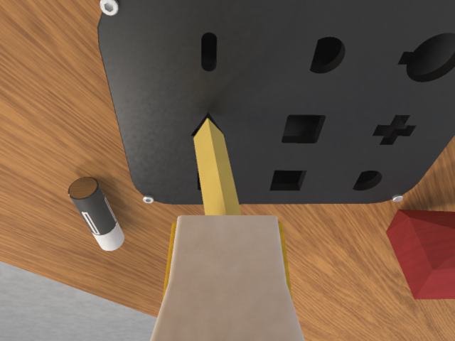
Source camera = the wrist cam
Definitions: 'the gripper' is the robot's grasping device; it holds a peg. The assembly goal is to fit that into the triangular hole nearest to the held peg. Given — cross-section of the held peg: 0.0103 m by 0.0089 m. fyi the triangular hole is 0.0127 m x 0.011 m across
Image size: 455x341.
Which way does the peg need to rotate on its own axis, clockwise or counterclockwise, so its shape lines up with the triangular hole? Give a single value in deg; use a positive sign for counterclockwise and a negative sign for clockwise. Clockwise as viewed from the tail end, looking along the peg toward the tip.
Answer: -3

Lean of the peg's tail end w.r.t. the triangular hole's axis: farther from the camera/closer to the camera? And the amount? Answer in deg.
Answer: farther, 5°

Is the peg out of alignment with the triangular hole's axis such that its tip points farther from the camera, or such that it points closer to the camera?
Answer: closer

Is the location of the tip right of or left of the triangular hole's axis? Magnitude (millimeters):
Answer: right, 0.1 mm

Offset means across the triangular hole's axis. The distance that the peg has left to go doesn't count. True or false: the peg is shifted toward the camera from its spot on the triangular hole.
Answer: True

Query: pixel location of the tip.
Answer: (208, 130)

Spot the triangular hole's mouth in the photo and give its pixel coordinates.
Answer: (207, 128)

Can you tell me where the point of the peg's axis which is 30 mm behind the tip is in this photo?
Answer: (222, 208)

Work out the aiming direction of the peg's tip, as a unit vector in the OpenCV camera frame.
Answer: [-0.17, -0.80, 0.57]

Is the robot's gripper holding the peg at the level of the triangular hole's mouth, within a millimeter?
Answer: no

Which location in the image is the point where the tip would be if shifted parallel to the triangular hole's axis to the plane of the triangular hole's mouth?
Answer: (208, 119)
